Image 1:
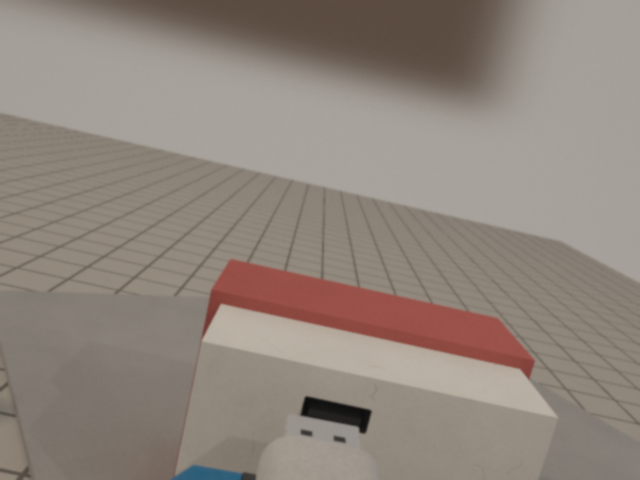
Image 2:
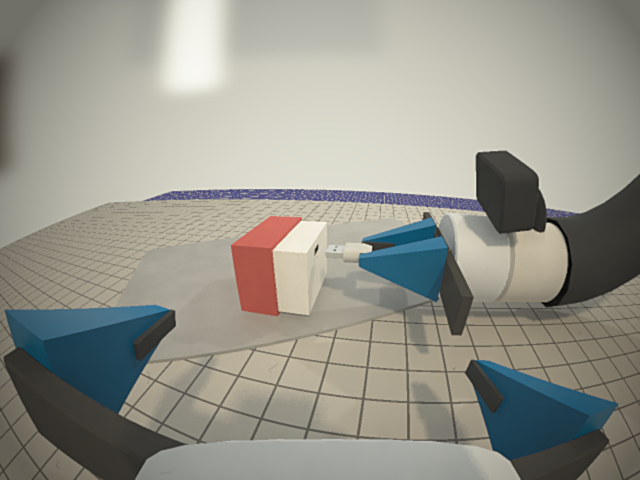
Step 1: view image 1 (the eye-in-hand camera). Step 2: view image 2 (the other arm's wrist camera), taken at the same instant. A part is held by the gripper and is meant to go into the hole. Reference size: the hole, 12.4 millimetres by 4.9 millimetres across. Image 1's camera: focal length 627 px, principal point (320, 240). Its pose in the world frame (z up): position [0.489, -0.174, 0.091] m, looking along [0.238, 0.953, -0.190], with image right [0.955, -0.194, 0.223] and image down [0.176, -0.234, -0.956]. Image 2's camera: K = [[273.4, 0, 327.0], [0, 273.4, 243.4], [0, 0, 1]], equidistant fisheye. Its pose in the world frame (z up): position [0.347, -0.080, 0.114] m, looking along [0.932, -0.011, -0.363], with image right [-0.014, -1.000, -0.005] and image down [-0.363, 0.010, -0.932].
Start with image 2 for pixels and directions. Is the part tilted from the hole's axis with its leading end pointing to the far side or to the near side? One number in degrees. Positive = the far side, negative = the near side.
+2

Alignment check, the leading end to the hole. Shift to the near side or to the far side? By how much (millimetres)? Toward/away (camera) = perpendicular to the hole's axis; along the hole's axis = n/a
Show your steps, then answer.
Image 2: leading end at (327, 251), hole at (316, 249)
Image 1: leading end at (320, 432), hole at (335, 415)
Let g be the gap along the axis, d the offset away from image 2's camera, and s the offset downward in image 2
s ≈ 0.6 mm
In image 2 it looks 7.7 mm out along the axis: 0.98 g + 0.21 d = 7.7
In image 1 it looks -2.6 mm across the axis (right is positive): 0.78 d - 0.63 s = -2.6
Solving: g = 8.5 mm, d = -2.8 mm
=> 2.8 mm to the far side

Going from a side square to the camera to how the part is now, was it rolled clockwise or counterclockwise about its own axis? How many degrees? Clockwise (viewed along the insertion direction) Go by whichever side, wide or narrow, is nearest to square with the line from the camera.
25 degrees counterclockwise
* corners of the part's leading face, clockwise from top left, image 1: (287, 412), (359, 426), (353, 451), (282, 437)
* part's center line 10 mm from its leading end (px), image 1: (319, 463)
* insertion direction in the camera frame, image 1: [0.00, -0.19, 0.98]
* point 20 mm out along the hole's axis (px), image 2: (344, 251)
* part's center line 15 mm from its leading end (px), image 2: (349, 252)
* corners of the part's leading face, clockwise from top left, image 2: (329, 244), (329, 250), (325, 257), (325, 251)
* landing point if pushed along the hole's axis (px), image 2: (315, 250)
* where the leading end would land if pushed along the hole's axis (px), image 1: (320, 408)
